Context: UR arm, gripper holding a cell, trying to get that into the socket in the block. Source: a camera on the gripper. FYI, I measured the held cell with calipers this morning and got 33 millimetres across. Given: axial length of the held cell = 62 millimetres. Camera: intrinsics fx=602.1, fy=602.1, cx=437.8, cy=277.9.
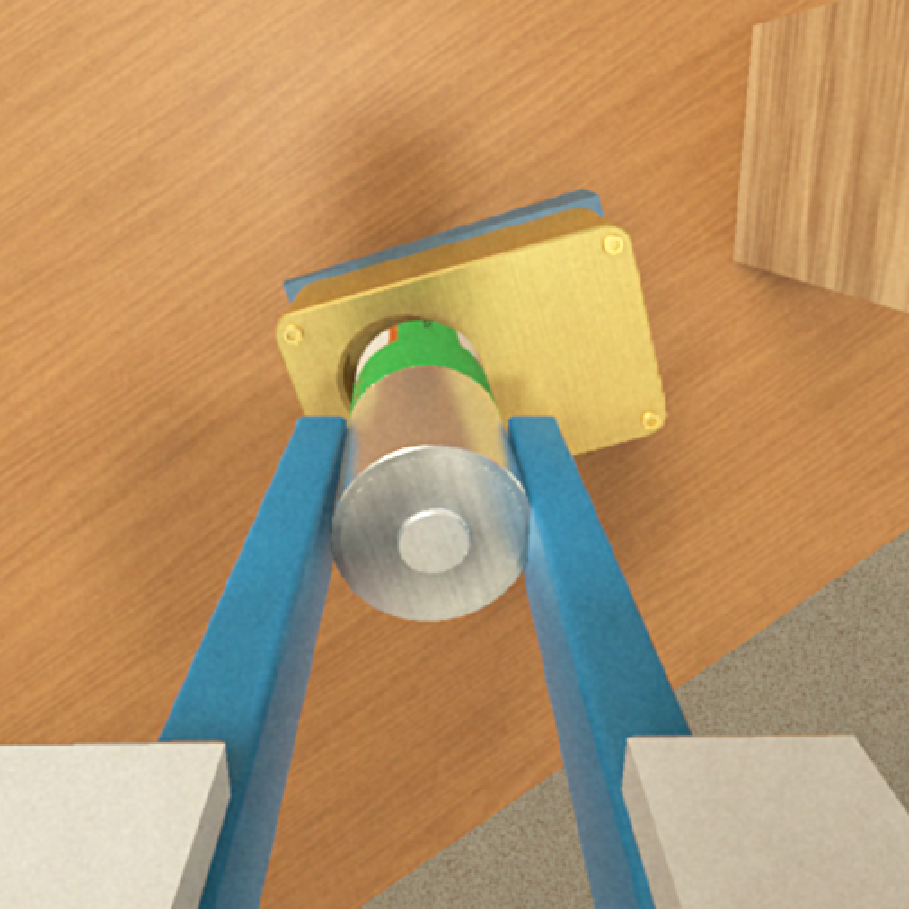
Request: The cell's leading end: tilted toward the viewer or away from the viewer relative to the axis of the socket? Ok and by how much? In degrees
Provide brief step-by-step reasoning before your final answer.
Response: Leading end at (420, 380)
50 mm back along its center line: (430, 497)
If it were straight, that would be at (421, 496)
The difference has a component of 0.3 px away from the viewer
At about 4.92 px/mm, that's 0.3 / 4.92 = 0.1 mm
Its back end leans asin(0.1 / 50) = 0° that way
So: 0°
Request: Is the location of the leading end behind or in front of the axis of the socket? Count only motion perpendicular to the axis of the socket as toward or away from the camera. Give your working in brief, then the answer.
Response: Leading end at (420, 380), socket at (404, 379)
Gap along the axis ≈ 8.1 mm
Pushed straight in, it lands at (420, 368)
Its miss has a component of 11.5 px toward the viewer
Scale that way ≈ 3.41 px/mm
Offset = 11.5 / 3.41 = 3.4 mm
So: In front
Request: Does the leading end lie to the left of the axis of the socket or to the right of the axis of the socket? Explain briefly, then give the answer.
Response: Leading end at (420, 380), socket at (404, 379)
Gap along the axis ≈ 8.1 mm
Pushed straight in, it lands at (420, 368)
Its miss has a component of 15.4 px to the right
Scale that way ≈ 3.68 px/mm
Offset = 15.4 / 3.68 = 4.2 mm
So: Right
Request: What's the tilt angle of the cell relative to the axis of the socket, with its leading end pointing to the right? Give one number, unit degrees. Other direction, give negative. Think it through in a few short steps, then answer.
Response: Leading end at (420, 380)
50 mm back along its center line: (430, 497)
If it were straight, that would be at (421, 496)
The difference has a component of 8.9 px to the right
At about 5.61 px/mm, that's 8.9 / 5.61 = 1.6 mm
Its back end leans asin(1.6 / 50) = 2° that way, so its leading end points to the left
So: -2
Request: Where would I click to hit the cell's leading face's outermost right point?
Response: (483, 380)
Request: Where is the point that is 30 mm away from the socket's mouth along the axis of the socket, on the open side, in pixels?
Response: (401, 434)
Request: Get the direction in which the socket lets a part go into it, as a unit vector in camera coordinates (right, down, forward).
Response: [-0.03, -0.25, 0.97]
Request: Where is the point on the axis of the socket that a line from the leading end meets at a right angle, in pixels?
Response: (404, 392)
